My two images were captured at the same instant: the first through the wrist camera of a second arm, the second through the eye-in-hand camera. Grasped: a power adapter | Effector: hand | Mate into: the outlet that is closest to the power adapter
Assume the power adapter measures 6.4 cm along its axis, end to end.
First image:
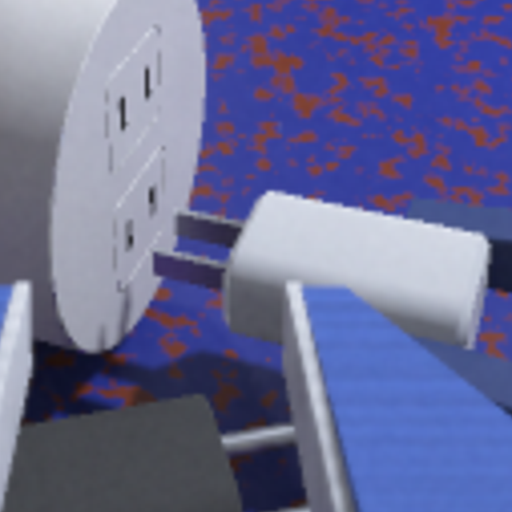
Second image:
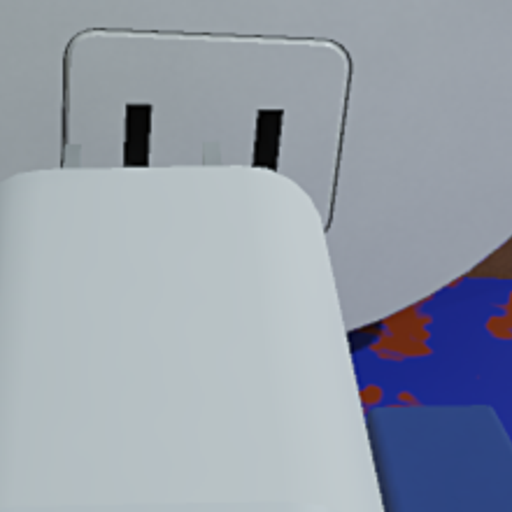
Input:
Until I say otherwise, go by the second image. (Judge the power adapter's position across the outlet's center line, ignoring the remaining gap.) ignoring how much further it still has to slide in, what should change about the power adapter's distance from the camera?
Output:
make it farther

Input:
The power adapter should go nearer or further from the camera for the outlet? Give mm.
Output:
Further, 0.9 mm.

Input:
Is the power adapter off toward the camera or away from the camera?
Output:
toward the camera

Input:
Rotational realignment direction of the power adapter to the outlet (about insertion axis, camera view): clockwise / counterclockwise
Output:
clockwise

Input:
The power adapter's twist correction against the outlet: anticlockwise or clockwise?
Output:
The twist correction is clockwise.

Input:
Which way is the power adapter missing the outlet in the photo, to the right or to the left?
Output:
It's missing it to the left.
